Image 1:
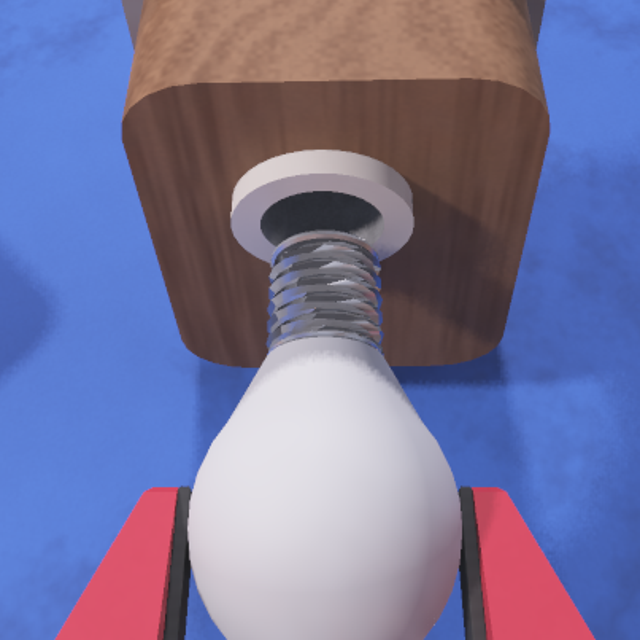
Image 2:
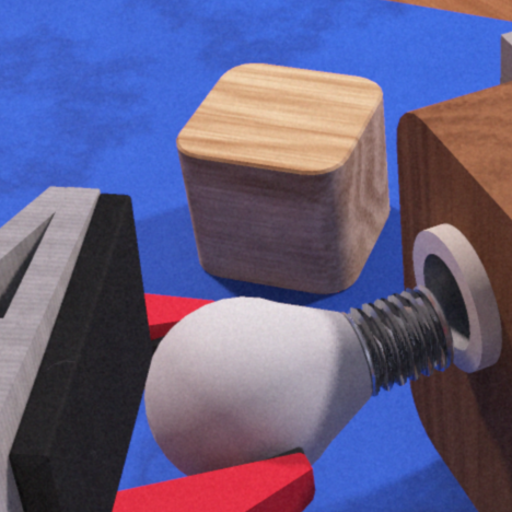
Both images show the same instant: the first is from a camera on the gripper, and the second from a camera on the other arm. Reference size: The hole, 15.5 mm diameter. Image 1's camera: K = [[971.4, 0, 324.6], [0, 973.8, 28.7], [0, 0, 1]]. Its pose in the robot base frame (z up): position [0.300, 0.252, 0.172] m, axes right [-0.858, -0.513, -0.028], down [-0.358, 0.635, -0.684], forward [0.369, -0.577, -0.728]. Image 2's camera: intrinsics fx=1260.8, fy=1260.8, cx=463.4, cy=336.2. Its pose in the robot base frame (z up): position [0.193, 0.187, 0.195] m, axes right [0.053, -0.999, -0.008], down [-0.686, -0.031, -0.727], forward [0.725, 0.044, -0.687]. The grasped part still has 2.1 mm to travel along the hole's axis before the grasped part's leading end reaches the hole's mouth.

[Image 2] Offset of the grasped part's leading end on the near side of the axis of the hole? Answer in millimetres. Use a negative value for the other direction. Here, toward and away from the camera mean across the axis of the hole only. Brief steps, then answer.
Image 2: leading end at [435, 326], hole at [446, 302]
Image 1: leading end at [325, 256], hole at [322, 226]
Let g be the gap along the axis, d the offset away from image 2's camera, and s the offset downward in image 2
s ≈ 2.9 mm
In image 2 it looks 2.8 mm out along the axis: 0.94 g + 0.33 d = 2.8
In image 1 it looks 0.3 mm across the axis (right is positive): -0.68 d + 0.73 s = 0.3
Solving: g = 2.0 mm, d = 2.7 mm
Final answer: -2.7
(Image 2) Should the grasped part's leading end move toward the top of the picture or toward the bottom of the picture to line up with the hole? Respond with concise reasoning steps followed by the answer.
Leading end at [435, 326], hole at [446, 302]
Gap along the axis ≈ 2.1 mm
Pushed straight in, it lands at [447, 321]
Its miss has a component of 18.6 px toward the bottom of the picture
Scale that way ≈ 6.53 px/mm
Offset = 18.6 / 6.53 = 2.8 mm
Final answer: up
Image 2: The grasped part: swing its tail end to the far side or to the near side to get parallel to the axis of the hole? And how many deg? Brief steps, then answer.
If it were straight, the grasped part would be seen about 72° from end-on
It's seen about 72° from end-on
Its tail end leans 72 - 72 = 0°
Final answer: 0 degrees
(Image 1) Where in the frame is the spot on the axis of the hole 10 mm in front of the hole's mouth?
[322, 300]
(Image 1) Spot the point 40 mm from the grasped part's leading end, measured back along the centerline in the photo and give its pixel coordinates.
[325, 621]
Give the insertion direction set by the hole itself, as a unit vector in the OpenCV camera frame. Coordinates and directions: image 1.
[0.00, -0.73, 0.68]
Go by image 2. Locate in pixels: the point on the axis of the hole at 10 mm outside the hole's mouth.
[386, 323]
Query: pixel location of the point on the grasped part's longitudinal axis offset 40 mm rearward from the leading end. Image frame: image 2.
[185, 416]
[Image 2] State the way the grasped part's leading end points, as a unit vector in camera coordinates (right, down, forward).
[0.88, -0.33, 0.33]
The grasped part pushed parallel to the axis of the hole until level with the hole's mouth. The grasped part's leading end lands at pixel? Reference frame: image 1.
[325, 242]
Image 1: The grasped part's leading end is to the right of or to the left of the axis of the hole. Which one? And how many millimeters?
right, 0.3 mm
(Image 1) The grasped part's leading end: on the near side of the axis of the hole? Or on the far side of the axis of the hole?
far side
